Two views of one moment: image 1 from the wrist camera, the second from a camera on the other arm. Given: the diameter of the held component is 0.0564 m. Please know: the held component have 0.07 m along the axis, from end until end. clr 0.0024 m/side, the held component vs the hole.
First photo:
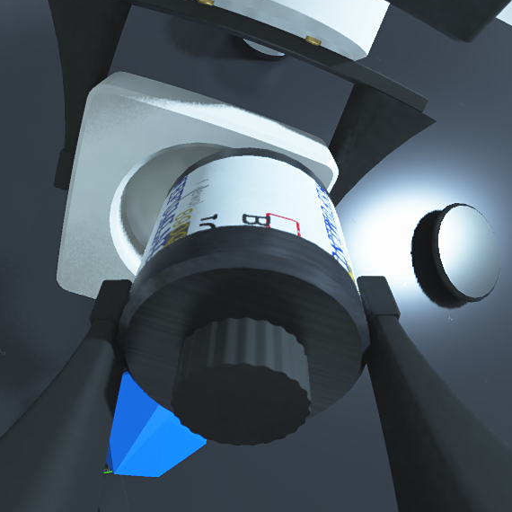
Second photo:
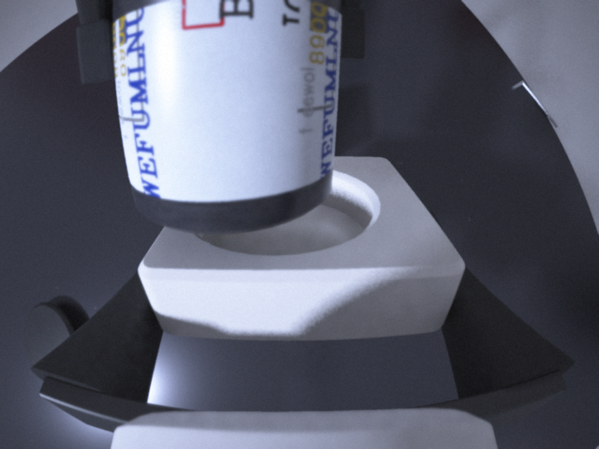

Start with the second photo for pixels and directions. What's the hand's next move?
Swing the held component's back end 2.2° left, pivoting on its leading end. Shift the held component 0.015 m right and 0.010 m farther from the camera. Then guide it straight in.
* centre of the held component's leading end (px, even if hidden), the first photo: (248, 227)
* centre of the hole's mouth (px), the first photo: (200, 230)
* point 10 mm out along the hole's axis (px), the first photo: (198, 246)
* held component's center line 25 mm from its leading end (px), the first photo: (246, 273)
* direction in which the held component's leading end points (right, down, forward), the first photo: [0.03, -0.63, 0.77]
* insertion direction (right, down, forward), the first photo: [-0.01, -0.64, 0.77]
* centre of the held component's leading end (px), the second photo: (232, 187)
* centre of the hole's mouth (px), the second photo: (281, 197)
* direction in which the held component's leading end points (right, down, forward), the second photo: [-0.02, 0.87, 0.49]
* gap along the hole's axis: 0.009 m
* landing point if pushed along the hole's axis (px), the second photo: (236, 215)
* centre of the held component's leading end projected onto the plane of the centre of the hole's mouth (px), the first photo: (248, 213)
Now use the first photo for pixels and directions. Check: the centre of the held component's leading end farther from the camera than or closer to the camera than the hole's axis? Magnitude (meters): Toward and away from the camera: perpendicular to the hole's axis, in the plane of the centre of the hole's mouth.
0.008 m closer
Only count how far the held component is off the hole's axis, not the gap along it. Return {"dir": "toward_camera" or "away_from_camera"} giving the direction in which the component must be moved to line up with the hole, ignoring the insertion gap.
{"dir": "away_from_camera"}
